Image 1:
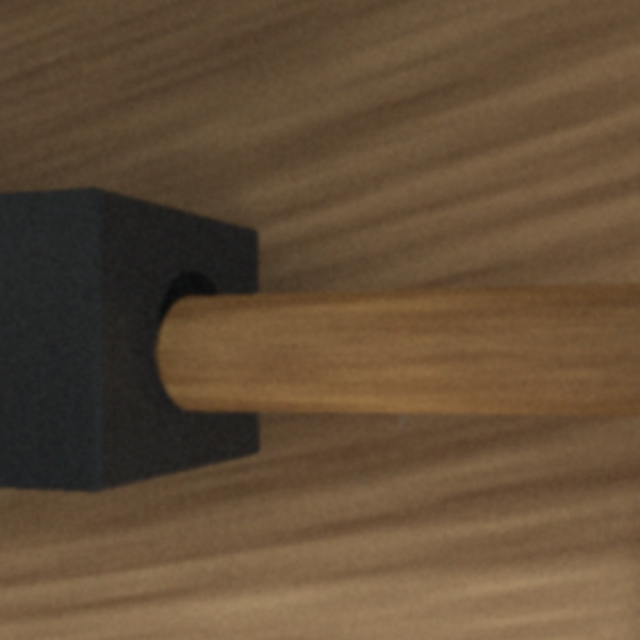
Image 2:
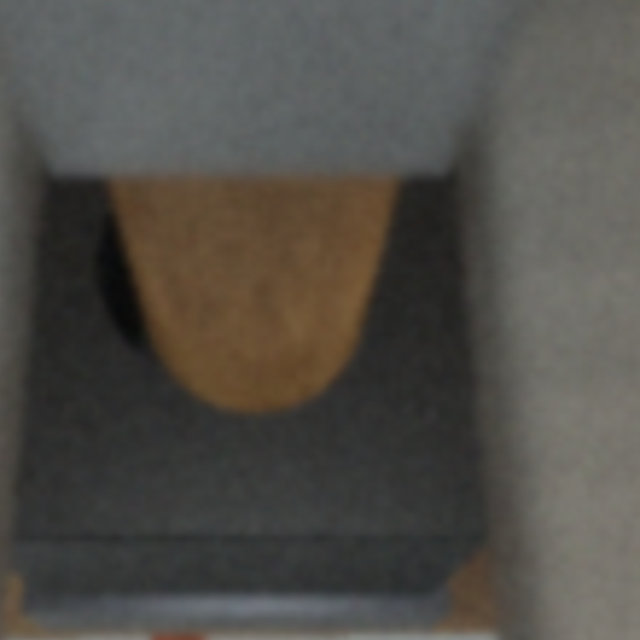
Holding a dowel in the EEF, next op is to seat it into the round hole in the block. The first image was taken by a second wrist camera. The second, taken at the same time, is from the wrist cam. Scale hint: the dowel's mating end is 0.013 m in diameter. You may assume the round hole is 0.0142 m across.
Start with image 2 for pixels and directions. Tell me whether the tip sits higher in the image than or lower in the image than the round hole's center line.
Lower
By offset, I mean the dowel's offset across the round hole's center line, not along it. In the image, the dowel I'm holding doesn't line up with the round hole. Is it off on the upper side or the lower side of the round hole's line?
lower
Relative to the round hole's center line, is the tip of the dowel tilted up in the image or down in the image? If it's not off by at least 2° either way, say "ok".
ok
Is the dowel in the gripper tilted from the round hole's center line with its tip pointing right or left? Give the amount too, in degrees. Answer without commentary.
0°
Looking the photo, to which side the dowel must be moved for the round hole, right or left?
Left
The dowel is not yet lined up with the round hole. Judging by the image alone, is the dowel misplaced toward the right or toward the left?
Toward the right
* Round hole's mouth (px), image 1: (195, 331)
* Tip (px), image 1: (182, 353)
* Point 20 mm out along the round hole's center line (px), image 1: (352, 329)
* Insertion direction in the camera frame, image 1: [-0.96, 0.00, 0.27]
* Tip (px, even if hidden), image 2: (255, 306)
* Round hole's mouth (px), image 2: (212, 261)
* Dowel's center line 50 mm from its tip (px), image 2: (251, 68)
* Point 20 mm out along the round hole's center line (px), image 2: (205, 179)
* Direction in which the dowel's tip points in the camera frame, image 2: [0.00, 0.34, 0.94]
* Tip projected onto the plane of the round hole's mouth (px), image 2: (255, 307)
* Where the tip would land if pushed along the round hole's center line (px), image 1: (181, 353)
